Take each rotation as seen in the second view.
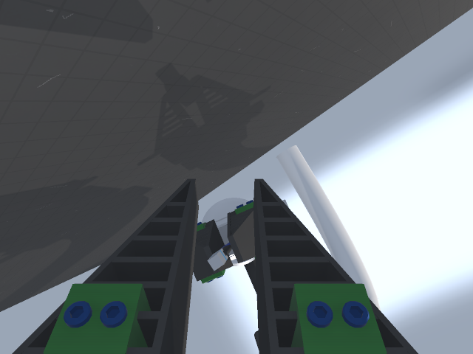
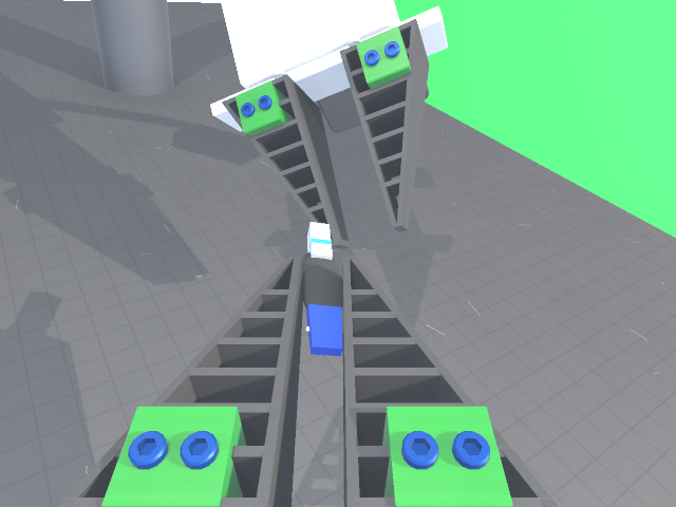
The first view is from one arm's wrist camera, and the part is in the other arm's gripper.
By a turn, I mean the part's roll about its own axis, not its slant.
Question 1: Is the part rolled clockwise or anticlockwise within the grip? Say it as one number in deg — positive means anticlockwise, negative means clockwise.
-12
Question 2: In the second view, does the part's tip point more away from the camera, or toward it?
Away
